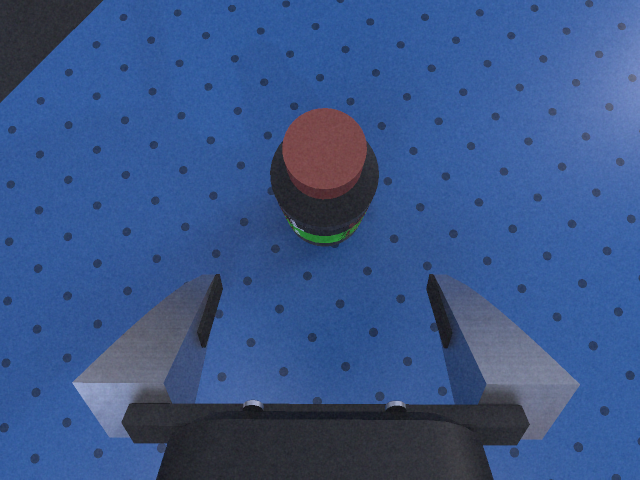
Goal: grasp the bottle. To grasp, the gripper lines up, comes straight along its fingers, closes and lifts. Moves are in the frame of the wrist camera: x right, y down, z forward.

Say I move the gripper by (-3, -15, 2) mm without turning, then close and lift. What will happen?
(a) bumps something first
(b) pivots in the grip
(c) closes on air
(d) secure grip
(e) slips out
c

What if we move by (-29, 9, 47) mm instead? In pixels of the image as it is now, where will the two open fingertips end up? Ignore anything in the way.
(186, 289) and (341, 289)

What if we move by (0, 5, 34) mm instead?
(240, 283) and (407, 283)

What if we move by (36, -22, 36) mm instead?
(318, 225) and (483, 225)
